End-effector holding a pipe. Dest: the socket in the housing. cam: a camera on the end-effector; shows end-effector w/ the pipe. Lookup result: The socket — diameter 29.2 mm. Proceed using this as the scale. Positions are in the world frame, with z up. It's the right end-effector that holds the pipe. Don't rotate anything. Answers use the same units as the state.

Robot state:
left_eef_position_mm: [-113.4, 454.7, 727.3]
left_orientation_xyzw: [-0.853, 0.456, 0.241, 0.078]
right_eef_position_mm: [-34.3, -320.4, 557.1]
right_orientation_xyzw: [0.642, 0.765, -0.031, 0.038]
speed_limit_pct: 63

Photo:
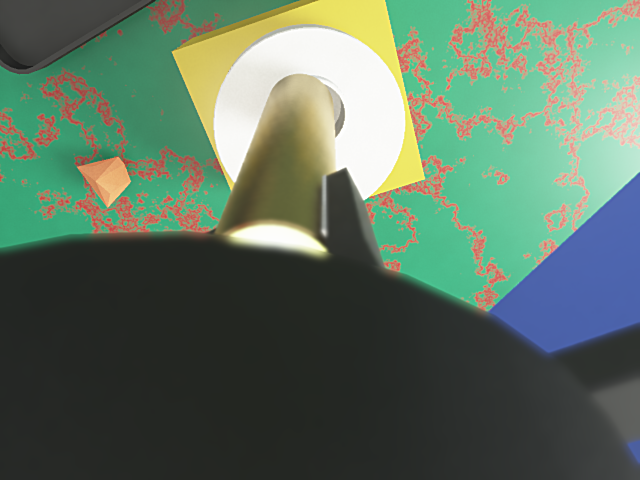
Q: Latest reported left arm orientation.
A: [-0.853, 0.456, 0.241, 0.078]
